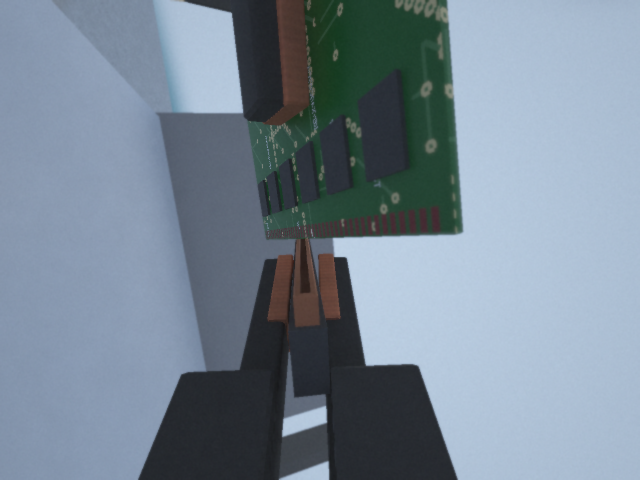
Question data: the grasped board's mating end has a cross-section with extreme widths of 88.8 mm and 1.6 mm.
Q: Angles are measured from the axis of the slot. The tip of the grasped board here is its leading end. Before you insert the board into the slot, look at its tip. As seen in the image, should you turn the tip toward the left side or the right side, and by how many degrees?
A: The left side, 4.2 degrees

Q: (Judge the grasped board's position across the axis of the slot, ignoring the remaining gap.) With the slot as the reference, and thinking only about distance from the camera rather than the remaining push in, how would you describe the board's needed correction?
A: Further from the camera

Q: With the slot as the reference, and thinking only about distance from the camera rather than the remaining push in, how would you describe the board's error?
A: Closer to the camera than the target

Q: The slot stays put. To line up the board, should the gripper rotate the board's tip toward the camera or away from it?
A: Rotate the tip 8.7° away from the camera.

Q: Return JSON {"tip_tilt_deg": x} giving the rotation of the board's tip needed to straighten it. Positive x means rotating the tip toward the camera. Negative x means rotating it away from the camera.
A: {"tip_tilt_deg": -8.7}

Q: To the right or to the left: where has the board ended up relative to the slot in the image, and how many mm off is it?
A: To the right, 3 mm
